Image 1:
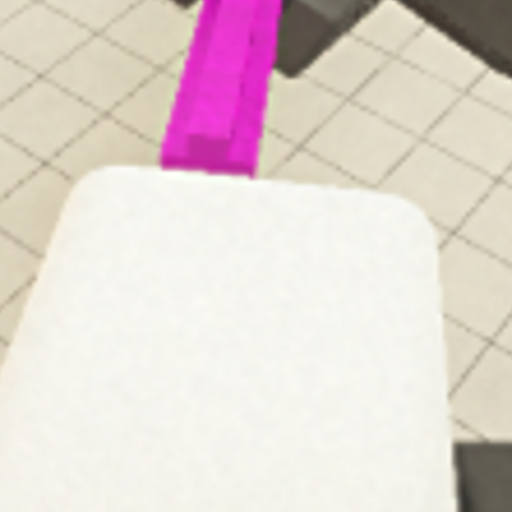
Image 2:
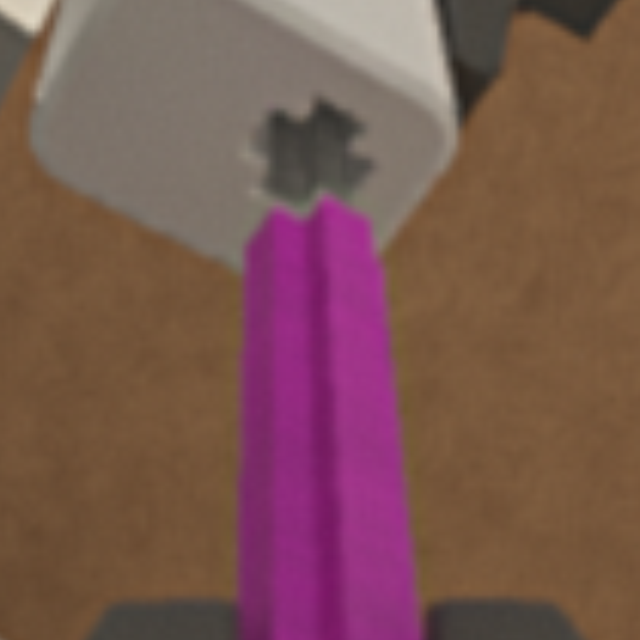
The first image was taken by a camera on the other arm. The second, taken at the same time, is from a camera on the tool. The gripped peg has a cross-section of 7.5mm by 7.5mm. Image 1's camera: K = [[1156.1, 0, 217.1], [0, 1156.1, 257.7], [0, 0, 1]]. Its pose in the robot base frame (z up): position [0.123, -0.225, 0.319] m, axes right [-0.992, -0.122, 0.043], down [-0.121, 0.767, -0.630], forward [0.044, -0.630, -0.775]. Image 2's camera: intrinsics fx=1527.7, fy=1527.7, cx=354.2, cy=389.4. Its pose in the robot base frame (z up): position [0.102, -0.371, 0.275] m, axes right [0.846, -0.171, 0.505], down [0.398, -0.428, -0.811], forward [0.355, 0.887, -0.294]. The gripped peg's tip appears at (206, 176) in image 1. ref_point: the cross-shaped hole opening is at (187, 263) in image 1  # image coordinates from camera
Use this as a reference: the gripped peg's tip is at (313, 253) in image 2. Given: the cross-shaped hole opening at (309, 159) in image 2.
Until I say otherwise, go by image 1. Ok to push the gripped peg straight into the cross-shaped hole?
Yes. It's lined up and straight, so push it straight in.
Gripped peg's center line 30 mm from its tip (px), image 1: (241, 14)
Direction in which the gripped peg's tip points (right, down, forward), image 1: [-0.11, 0.59, -0.80]
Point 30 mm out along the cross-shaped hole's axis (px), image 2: (321, 458)
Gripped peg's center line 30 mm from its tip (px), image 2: (328, 626)
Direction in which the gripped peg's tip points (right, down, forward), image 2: [-0.04, -0.62, 0.79]
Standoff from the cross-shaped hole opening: 11.3 mm
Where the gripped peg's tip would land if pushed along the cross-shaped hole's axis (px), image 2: (309, 158)
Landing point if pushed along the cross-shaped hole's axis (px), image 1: (187, 263)
